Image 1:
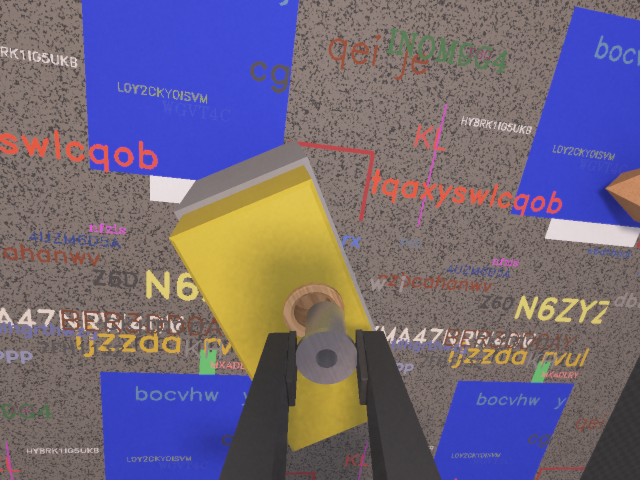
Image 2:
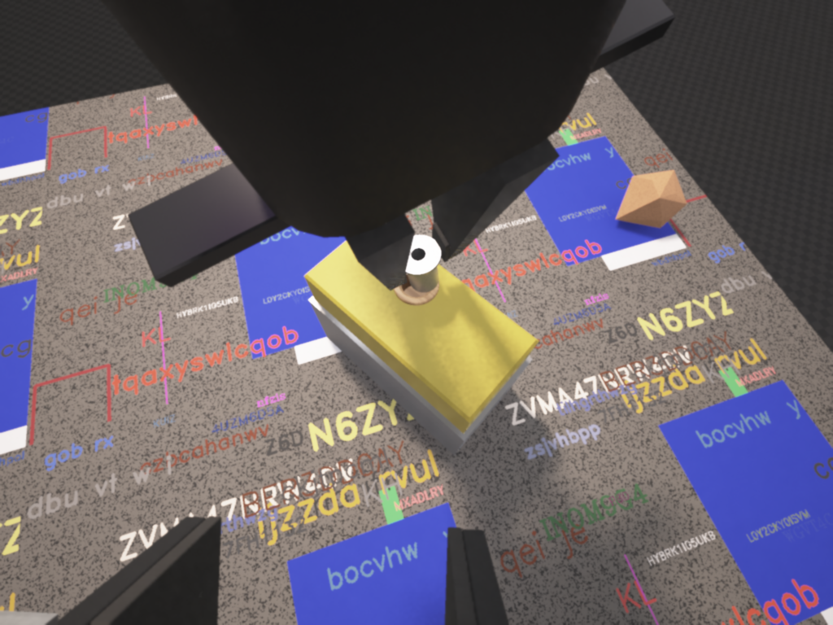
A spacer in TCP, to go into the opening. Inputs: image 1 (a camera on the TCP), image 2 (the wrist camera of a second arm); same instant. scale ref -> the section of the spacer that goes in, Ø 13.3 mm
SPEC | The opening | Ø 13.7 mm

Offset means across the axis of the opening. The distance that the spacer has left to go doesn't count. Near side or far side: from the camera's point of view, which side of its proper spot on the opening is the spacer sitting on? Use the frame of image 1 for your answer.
Far side
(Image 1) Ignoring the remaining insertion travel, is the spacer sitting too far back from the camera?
Yes.
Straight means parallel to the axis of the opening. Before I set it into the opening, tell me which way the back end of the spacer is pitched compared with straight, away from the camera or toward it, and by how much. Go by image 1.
Toward the camera by 2.9°
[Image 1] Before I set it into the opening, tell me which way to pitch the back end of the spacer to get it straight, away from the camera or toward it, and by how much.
Away from the camera by 2.9°
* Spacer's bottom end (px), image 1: (325, 318)
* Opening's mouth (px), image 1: (314, 313)
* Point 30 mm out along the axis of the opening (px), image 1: (328, 371)
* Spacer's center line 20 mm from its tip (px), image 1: (326, 354)
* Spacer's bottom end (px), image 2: (424, 279)
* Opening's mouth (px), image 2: (416, 282)
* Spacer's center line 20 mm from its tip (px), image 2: (418, 256)
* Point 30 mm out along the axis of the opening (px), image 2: (416, 244)
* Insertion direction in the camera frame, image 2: [0.00, 0.43, 0.90]
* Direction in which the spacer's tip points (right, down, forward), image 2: [0.13, 0.39, 0.91]
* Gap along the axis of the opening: 2.1 mm
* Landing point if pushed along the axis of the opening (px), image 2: (424, 281)
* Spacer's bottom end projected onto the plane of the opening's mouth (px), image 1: (324, 315)
